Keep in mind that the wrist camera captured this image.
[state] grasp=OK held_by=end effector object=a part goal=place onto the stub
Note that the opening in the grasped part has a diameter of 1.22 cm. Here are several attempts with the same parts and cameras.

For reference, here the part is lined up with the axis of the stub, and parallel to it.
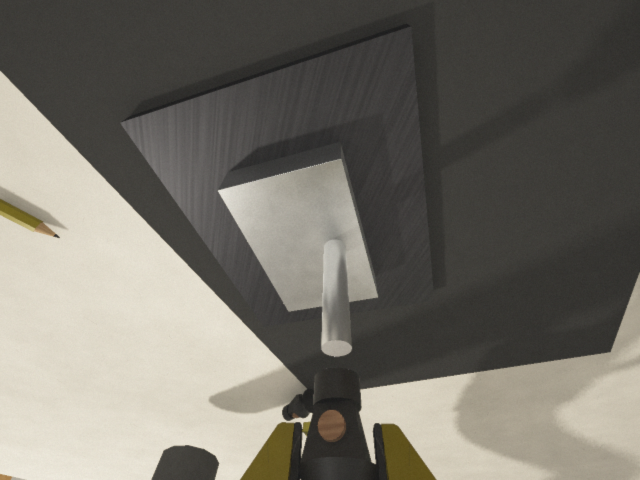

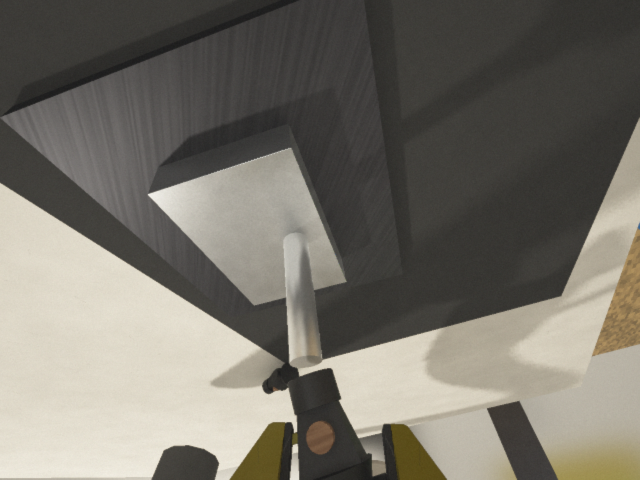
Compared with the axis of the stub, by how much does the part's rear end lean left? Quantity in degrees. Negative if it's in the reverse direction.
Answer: -11
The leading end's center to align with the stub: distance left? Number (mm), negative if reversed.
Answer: 0.8
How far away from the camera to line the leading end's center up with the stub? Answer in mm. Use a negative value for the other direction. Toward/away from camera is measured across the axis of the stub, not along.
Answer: 1.2
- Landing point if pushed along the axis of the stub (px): (308, 360)

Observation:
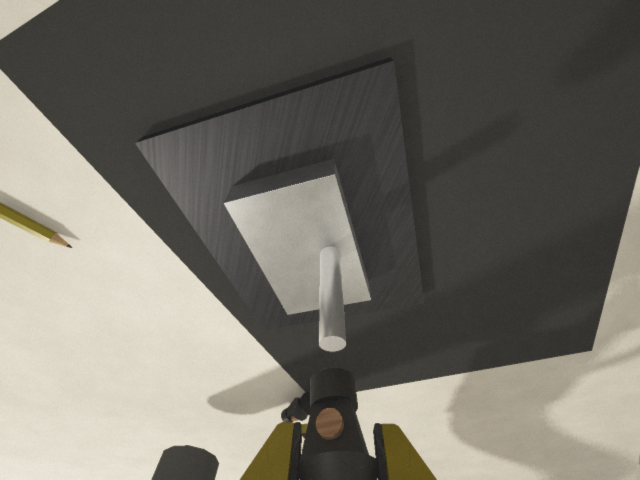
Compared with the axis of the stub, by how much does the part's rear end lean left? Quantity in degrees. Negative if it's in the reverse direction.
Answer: -2
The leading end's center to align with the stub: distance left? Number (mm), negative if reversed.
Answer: -0.4
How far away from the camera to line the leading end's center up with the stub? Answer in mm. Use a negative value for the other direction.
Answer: 9.1
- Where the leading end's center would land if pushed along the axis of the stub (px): (331, 331)

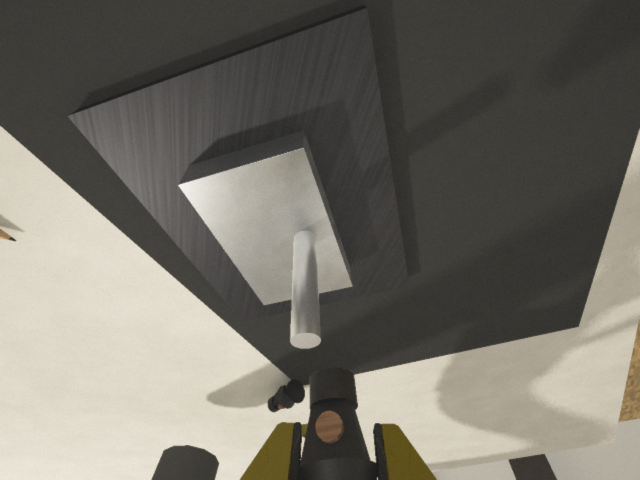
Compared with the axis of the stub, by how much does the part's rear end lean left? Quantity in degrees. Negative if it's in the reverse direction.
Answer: 0
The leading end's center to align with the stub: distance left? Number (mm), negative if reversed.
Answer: 8.9
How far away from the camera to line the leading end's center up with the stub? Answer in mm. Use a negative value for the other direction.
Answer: -2.4
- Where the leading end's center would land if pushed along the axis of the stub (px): (329, 343)

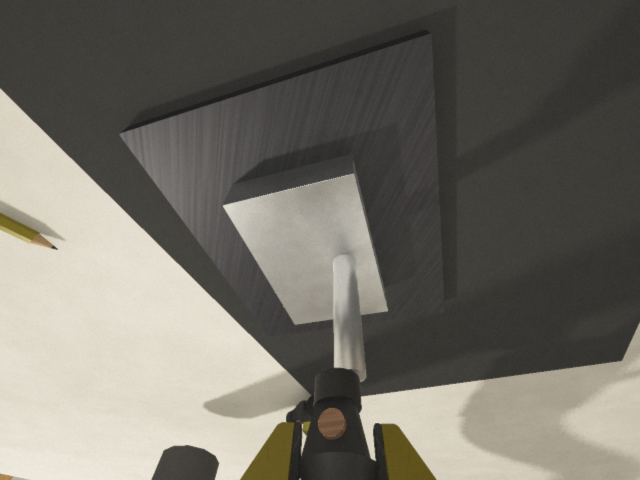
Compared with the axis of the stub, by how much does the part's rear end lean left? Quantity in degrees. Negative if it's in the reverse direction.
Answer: 0
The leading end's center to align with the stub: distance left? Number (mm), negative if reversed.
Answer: -4.5
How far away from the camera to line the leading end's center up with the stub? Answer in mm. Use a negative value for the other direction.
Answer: 1.1
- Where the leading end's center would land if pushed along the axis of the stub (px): (337, 375)

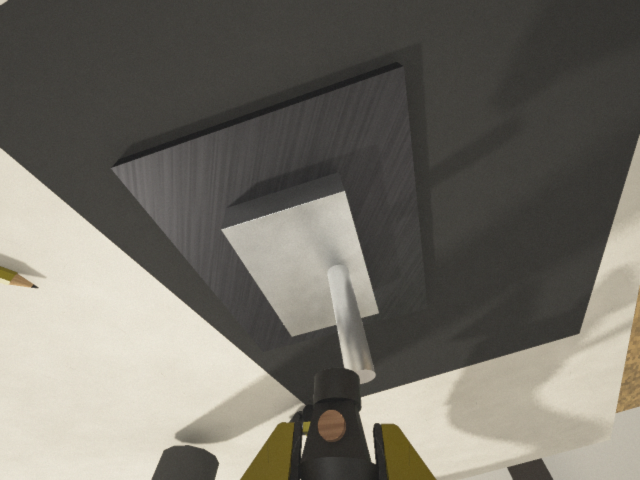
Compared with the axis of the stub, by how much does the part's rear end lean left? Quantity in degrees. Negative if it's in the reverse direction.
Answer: 8
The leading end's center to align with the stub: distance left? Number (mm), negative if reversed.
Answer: -8.6
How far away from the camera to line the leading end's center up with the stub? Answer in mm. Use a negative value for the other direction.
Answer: 12.9
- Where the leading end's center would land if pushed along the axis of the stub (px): (334, 365)
